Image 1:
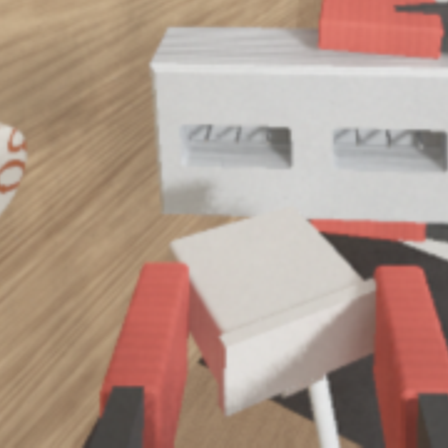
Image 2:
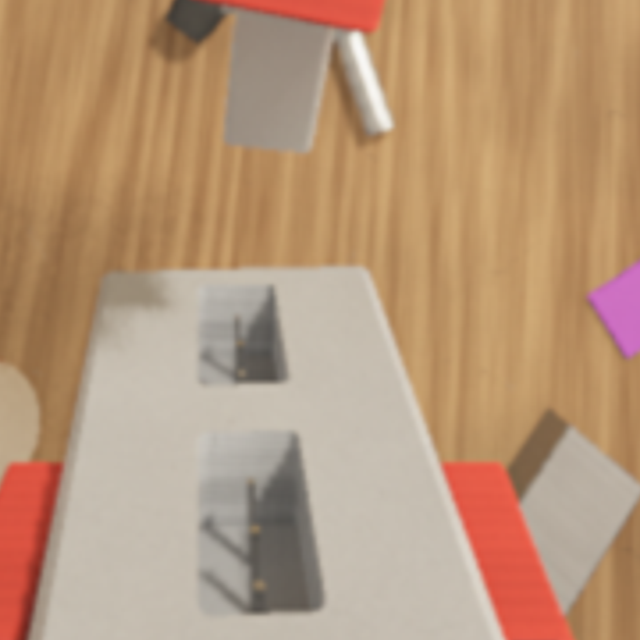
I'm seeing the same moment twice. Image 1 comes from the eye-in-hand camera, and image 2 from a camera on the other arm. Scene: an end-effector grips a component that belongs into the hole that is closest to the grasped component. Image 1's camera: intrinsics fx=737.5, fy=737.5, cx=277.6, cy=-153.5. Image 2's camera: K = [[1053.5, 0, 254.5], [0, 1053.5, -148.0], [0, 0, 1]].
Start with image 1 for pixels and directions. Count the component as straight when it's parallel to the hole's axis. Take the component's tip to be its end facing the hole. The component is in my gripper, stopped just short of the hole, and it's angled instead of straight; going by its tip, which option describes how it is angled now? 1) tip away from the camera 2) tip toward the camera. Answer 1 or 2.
1
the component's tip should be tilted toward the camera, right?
yes
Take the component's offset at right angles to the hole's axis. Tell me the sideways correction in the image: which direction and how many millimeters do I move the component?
Left, 3.1 mm
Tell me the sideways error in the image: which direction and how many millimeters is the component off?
Right, 3.1 mm
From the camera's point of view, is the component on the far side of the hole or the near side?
The near side
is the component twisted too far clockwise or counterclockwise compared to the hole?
clockwise
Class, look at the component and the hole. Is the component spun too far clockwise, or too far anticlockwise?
clockwise
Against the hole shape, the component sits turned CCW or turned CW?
CW
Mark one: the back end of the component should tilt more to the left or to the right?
left
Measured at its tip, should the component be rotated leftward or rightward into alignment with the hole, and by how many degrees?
Rightward, 32°
